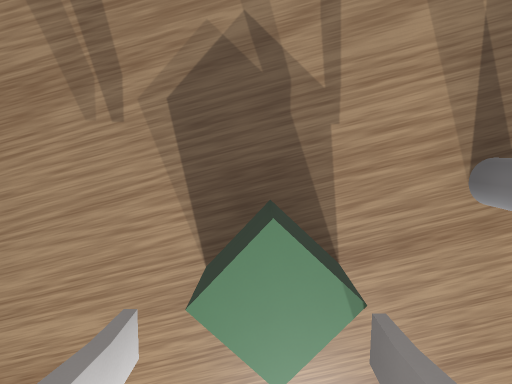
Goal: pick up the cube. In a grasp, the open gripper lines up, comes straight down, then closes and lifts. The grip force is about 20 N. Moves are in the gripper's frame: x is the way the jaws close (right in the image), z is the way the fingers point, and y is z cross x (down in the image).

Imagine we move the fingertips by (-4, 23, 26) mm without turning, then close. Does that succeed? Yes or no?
No

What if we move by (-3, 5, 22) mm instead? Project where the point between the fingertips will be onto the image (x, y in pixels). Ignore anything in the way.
(249, 323)

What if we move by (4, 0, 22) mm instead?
(263, 313)

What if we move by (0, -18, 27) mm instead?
(255, 277)

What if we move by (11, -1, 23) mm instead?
(277, 310)

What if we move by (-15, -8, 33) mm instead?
(227, 288)

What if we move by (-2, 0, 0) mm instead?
(249, 336)

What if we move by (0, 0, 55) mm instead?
(256, 288)

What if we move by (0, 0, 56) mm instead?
(256, 287)
